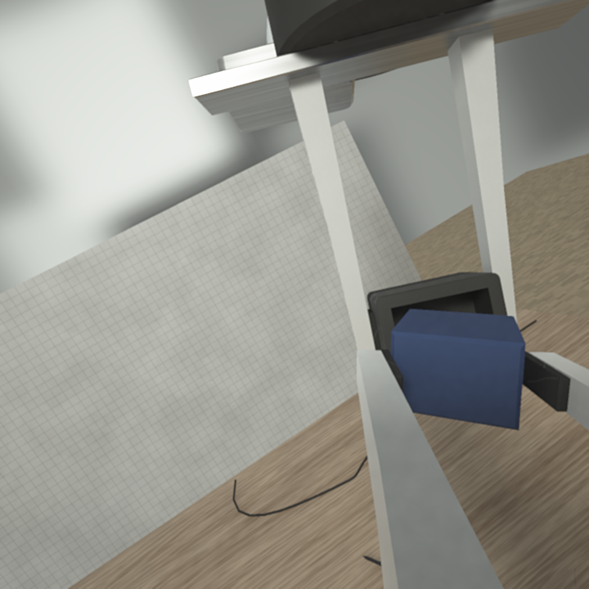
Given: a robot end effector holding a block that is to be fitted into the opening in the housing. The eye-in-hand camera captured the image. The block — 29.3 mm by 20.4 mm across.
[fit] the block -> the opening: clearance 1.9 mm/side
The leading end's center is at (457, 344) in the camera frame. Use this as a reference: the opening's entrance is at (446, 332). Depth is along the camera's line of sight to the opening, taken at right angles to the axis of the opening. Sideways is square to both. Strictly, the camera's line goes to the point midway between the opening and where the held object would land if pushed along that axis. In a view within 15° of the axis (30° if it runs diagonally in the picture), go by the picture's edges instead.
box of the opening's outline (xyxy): [390, 287, 502, 376]
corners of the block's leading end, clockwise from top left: (413, 311), (509, 318), (505, 378), (411, 367)
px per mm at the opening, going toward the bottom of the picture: 3.0
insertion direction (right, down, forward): [0.06, -0.05, 1.00]
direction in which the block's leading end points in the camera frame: [0.40, -0.13, 0.91]
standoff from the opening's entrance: 12.0 mm
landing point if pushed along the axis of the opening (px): (446, 337)
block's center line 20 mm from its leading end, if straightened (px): (483, 358)

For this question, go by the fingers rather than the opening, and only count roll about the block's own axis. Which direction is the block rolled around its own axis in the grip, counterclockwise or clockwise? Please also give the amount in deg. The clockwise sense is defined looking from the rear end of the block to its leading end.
0°

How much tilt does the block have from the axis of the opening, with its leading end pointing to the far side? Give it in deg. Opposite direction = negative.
15

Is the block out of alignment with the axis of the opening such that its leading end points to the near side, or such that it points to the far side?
far side

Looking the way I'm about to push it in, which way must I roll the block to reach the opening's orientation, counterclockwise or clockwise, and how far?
Counterclockwise, 13°.

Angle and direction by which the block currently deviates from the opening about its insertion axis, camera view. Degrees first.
13° clockwise

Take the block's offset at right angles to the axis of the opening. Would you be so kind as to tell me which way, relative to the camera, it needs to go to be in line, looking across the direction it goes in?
Toward the camera

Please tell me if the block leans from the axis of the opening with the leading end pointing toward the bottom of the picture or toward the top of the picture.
up

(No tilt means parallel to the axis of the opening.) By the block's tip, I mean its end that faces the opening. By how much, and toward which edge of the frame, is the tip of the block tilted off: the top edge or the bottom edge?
14° toward the top edge
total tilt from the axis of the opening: 20°
